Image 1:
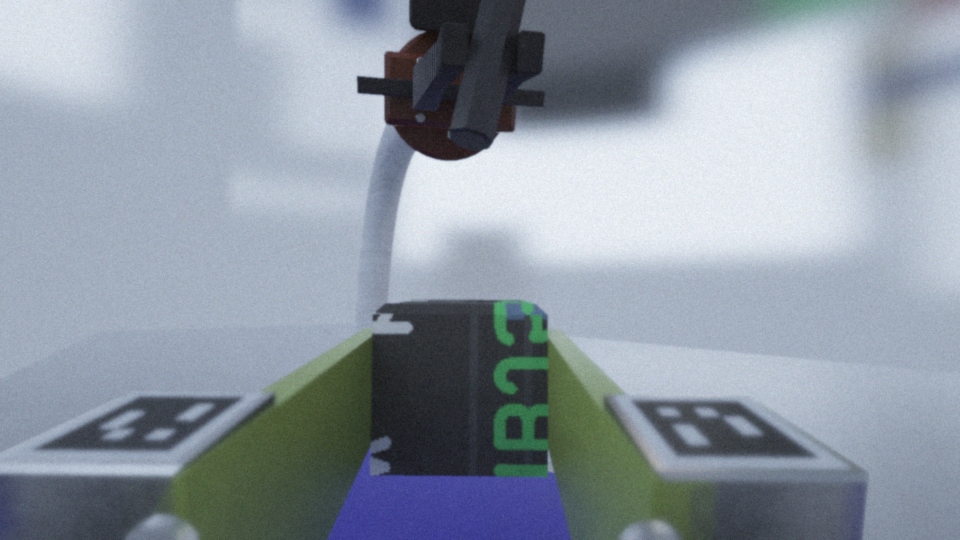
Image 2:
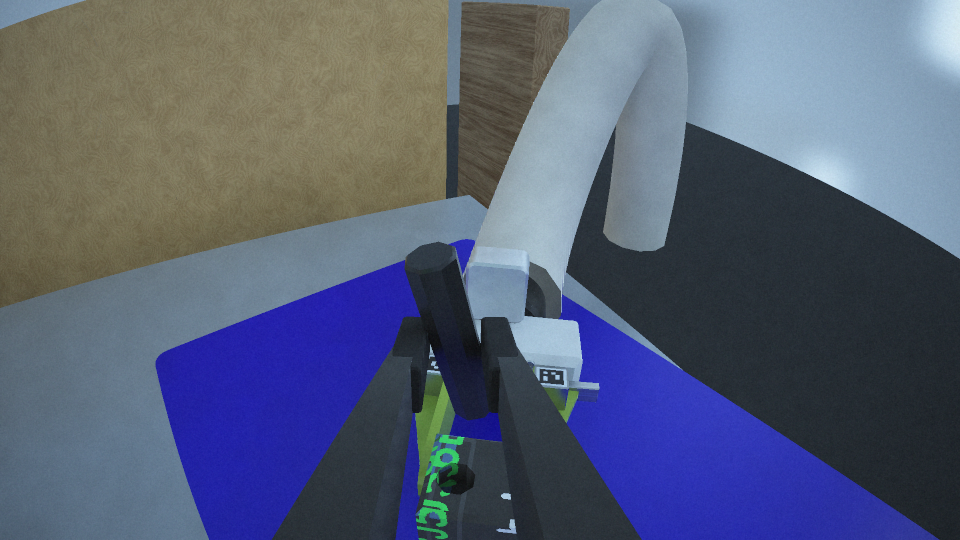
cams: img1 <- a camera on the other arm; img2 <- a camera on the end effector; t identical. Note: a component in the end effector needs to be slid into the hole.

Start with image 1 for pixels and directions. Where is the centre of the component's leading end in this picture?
x=469, y=141
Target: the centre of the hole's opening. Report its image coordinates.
x=492, y=301
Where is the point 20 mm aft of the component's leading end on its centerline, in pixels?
x=485, y=75
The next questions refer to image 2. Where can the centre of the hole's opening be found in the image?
x=455, y=478
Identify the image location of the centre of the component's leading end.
x=475, y=404
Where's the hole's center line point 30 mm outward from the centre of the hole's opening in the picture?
x=455, y=427
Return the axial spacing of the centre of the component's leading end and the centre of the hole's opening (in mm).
43.5 mm
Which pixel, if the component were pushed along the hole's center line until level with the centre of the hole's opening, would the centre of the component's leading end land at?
x=471, y=483
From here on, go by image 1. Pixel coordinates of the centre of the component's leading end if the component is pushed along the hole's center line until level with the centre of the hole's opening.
x=468, y=300
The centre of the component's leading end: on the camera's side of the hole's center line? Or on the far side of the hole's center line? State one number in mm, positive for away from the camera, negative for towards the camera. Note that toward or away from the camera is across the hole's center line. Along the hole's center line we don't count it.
1.5
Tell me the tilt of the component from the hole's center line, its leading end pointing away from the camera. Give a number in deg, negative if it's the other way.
-5
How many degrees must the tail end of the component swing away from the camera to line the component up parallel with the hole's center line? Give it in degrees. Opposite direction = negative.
-5
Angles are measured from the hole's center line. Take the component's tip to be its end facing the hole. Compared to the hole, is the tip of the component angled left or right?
Left.
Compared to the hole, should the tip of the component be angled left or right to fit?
Right.
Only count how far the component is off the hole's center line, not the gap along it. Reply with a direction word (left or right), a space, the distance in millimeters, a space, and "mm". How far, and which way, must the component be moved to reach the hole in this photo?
right 6.3 mm
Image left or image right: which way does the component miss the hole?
Image left
